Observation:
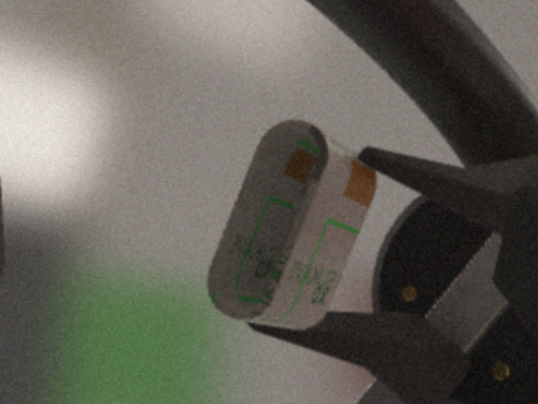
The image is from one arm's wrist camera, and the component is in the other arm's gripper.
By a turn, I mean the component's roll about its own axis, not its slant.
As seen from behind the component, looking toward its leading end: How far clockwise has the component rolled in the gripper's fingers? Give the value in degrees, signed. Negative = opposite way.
+17
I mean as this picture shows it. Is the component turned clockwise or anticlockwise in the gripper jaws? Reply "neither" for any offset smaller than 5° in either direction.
anticlockwise
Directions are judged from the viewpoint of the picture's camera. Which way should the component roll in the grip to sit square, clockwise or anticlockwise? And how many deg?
clockwise, 17°
